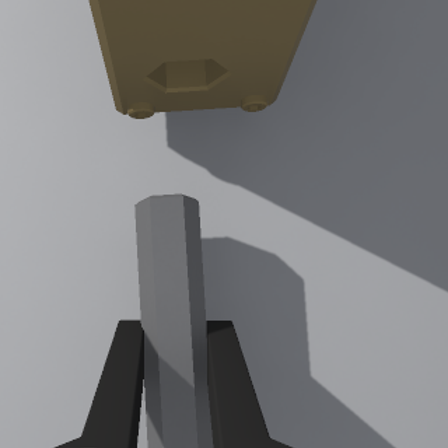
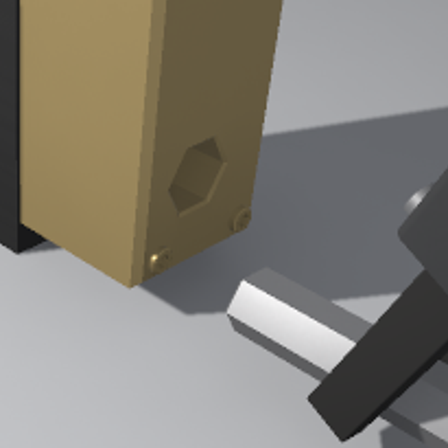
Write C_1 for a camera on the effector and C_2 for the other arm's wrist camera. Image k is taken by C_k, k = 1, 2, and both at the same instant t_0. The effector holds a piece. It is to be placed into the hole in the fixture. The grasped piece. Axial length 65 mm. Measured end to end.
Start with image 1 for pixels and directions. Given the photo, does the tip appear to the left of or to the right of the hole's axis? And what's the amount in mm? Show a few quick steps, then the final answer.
Tip at [166, 200], hole at [187, 76]
Gap along the axis ≈ 19.5 mm
Pushed straight in, it lands at [161, 107]
Its miss has a component of 27.9 px to the left
Scale that way ≈ 5.1 px/mm
Offset = 27.9 / 5.1 = 5.5 mm
Answer: left, 5.5 mm
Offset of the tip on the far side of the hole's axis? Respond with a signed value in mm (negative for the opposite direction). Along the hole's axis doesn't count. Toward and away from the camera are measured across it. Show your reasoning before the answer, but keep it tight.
Image 1: tip at [166, 200], hole at [187, 76]
Image 2: tip at [247, 297], hole at [198, 176]
Let g be the gap along the axis, d the offset away from image 1's camera, and s the offset to the right in image 1
s ≈ -5.5 mm
In image 1 it looks 23.7 mm out along the axis: 0.93 g + 0.37 d + 0.01 s = 23.7
In image 2 it looks 15.4 mm across the axis (down is positive): 0.81 d - 0.59 s = 15.4
Solving: g = 19.6 mm, d = 15.0 mm
Answer: 15.0
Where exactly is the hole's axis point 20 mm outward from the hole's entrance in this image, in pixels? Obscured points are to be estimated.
[193, 183]
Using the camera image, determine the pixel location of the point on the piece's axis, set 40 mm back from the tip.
[177, 396]
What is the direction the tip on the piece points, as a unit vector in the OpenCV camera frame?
[-0.06, -1.00, 0.07]
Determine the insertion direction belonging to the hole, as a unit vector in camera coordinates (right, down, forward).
[-0.06, -1.00, 0.07]
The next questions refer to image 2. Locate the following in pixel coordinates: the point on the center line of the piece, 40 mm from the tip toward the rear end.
[429, 400]
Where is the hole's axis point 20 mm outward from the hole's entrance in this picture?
[280, 217]
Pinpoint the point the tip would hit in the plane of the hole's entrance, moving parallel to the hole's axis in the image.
[172, 254]
